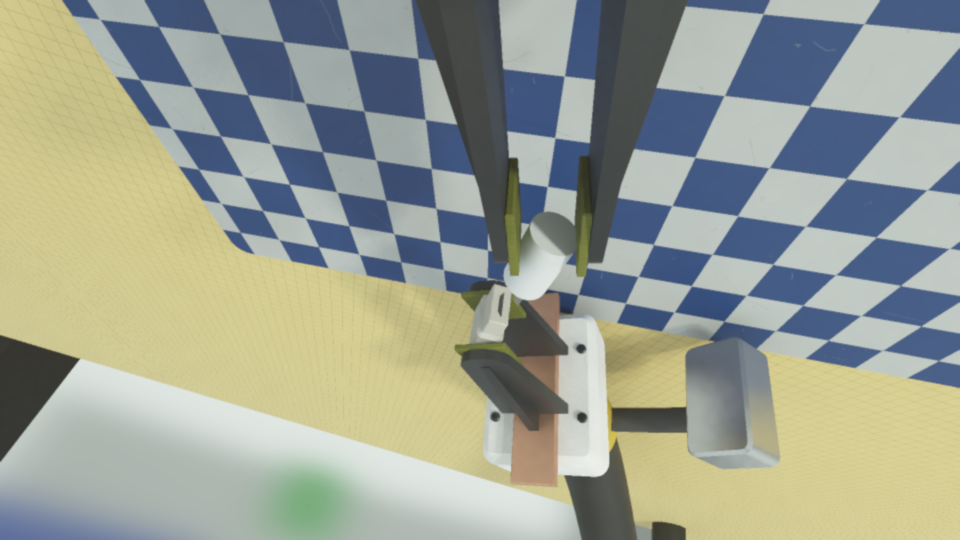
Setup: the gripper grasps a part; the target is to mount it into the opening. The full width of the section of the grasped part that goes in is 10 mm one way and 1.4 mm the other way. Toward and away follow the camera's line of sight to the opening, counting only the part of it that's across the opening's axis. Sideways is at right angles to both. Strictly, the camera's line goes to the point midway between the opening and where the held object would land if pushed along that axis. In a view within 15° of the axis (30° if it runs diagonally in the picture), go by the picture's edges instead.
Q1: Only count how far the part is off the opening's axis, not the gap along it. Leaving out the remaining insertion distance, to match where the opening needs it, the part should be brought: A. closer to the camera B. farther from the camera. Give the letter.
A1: B
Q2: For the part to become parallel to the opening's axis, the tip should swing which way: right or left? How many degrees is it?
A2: 0°
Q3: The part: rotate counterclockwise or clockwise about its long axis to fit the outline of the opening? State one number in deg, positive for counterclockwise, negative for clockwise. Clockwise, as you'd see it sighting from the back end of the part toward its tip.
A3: 0
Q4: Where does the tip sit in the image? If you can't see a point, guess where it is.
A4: [517, 292]
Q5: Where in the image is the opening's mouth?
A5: [500, 303]
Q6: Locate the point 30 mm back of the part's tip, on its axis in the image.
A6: [554, 233]
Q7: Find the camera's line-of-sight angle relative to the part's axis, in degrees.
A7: 37°
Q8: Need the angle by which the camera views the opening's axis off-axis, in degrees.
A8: 34°
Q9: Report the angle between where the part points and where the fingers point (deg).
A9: 22°
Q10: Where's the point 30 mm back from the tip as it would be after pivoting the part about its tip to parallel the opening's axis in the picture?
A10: [554, 233]
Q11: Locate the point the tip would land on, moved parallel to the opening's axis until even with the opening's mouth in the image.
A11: [499, 319]
